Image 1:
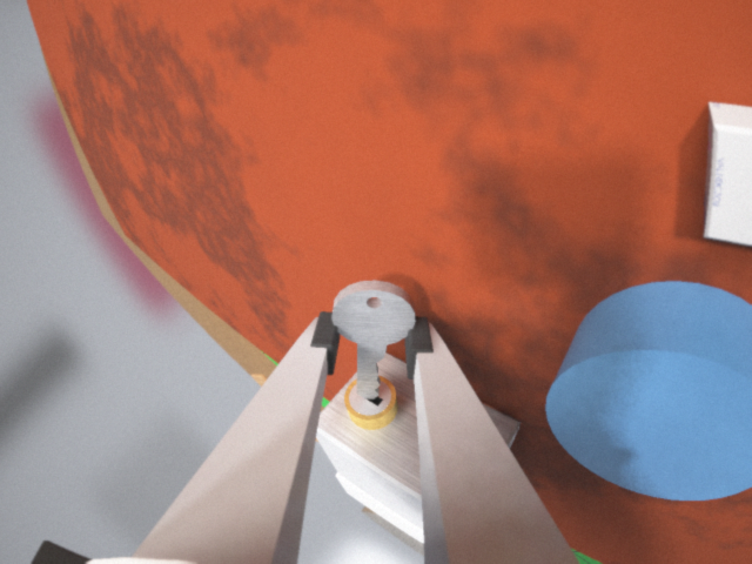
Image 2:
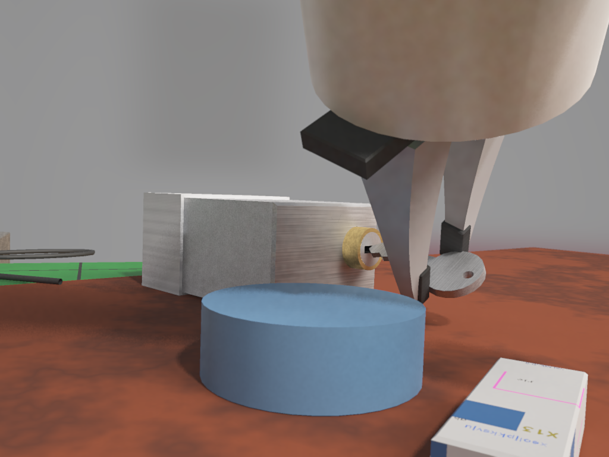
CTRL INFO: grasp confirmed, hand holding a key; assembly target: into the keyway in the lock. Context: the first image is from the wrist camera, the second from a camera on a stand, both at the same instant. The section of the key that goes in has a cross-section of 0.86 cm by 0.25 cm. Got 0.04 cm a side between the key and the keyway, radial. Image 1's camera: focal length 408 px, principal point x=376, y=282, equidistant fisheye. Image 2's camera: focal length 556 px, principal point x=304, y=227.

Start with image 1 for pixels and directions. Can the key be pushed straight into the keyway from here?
No. Swing the key's back end 9 degrees left, pivoting on its tip. Twist it 35 degrees clockwise, as seen from its back end. Then guide it straight in.
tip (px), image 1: x=369, y=395
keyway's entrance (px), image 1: x=370, y=396
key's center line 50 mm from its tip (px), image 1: x=374, y=292
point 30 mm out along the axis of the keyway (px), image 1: x=356, y=346
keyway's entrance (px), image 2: x=371, y=249
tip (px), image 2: x=371, y=249
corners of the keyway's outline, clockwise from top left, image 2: x=364, y=245, x=377, y=245, x=377, y=252, x=364, y=253
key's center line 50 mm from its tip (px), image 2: x=473, y=279
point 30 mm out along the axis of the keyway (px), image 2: x=433, y=256
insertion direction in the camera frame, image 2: [-0.71, -0.07, 0.70]
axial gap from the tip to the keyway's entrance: 0 mm
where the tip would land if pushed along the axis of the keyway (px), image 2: x=371, y=249
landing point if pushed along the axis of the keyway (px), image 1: x=369, y=396
